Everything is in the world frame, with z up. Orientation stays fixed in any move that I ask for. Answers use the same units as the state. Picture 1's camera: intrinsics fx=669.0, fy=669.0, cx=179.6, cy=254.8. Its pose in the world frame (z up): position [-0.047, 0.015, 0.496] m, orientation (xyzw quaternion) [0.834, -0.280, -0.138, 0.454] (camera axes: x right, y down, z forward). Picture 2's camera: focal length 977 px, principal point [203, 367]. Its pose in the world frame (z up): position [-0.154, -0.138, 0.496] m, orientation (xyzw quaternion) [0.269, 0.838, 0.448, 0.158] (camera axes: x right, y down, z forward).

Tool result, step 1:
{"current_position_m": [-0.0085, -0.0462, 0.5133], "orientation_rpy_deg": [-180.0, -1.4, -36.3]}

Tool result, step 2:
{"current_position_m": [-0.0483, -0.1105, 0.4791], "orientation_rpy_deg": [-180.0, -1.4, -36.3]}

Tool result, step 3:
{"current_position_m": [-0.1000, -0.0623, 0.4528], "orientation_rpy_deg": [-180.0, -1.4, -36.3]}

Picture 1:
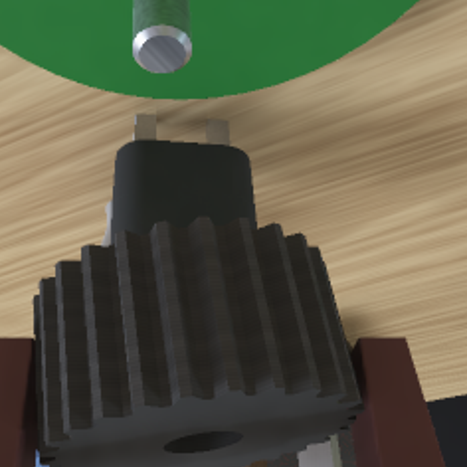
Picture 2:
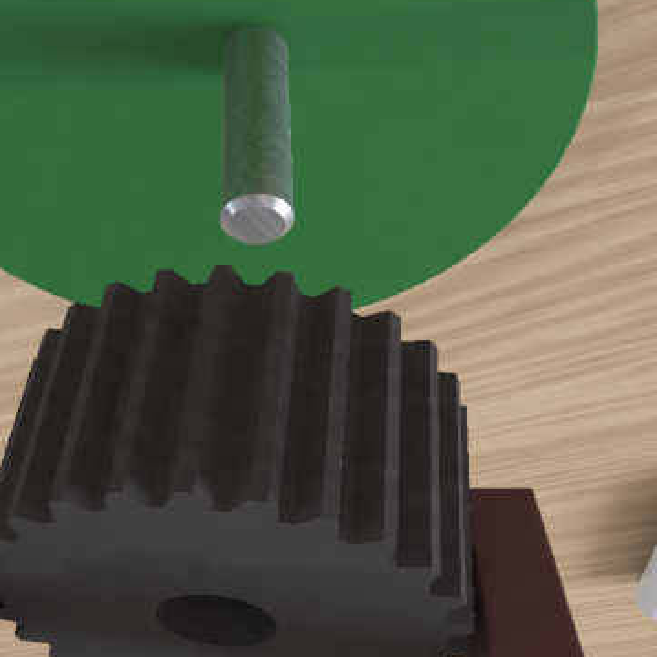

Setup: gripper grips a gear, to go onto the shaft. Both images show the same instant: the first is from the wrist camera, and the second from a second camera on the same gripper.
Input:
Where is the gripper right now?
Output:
[-0.1000, -0.0623, 0.4528]

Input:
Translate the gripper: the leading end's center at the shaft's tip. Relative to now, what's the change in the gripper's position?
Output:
[0.0070, 0.0133, -0.0410]

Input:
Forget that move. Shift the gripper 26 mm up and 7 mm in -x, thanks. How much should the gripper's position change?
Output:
[-0.0070, 0.0000, 0.0260]

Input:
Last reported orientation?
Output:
[-180.0, -1.4, -36.3]
